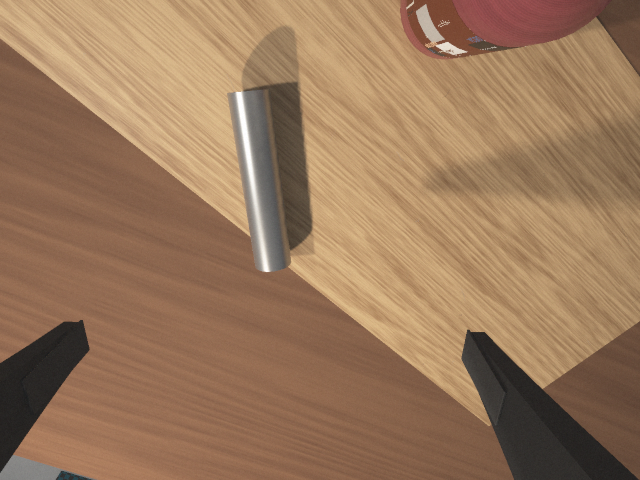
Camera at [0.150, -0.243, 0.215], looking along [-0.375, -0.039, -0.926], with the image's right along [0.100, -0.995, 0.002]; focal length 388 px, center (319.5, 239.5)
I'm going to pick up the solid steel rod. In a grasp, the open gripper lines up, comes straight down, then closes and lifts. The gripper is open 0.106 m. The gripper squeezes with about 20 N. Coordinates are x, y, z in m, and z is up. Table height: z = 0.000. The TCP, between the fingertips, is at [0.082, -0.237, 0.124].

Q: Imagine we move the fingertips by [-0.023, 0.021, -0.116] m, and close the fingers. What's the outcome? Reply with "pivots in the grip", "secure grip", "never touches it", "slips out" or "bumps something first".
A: secure grip

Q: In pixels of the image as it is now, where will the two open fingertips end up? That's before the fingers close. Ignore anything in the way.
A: [167, 244] and [350, 249]

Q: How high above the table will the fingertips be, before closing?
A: 0.008 m
